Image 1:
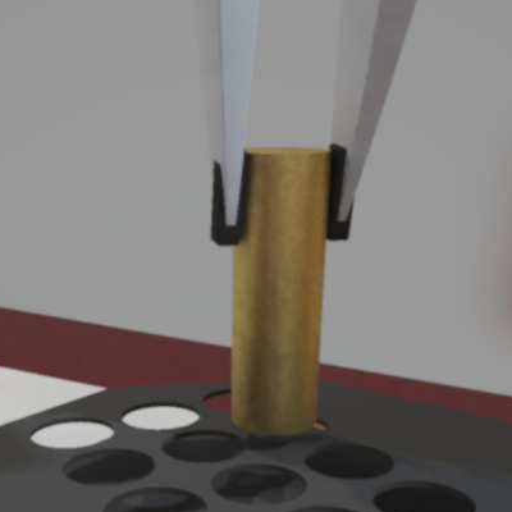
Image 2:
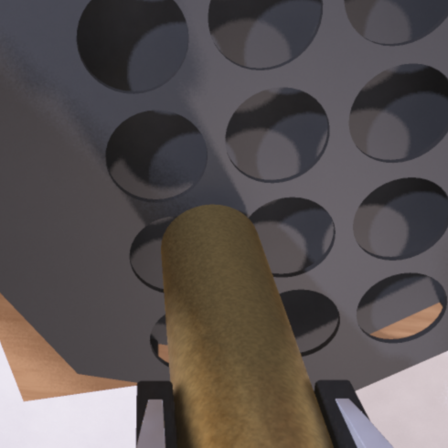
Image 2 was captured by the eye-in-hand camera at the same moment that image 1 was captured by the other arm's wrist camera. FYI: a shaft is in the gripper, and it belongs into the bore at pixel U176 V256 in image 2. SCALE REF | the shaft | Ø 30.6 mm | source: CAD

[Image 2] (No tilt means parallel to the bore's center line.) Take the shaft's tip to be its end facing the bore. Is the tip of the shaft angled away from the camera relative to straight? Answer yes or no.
yes
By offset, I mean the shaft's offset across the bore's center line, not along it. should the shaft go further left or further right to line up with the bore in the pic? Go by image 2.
further left
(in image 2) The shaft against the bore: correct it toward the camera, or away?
away
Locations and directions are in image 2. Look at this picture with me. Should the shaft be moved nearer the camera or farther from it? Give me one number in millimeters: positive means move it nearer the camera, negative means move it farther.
-7.1 mm
